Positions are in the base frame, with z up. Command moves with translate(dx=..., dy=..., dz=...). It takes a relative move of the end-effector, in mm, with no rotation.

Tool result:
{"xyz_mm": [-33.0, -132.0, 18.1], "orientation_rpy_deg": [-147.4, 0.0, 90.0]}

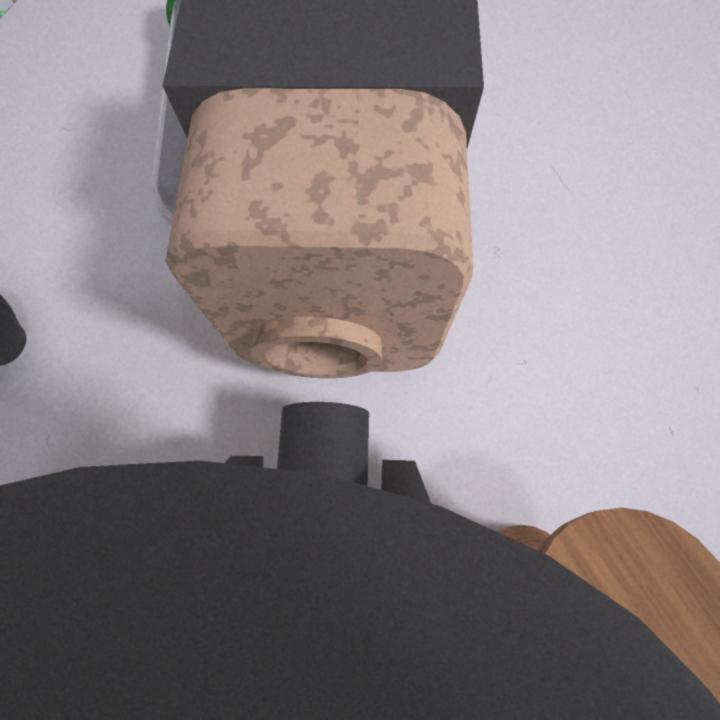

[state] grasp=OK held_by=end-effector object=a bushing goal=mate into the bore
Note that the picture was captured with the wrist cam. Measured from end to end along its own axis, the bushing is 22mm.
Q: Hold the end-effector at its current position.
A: translate(dx=0.0, dy=0.0, dz=0.0)
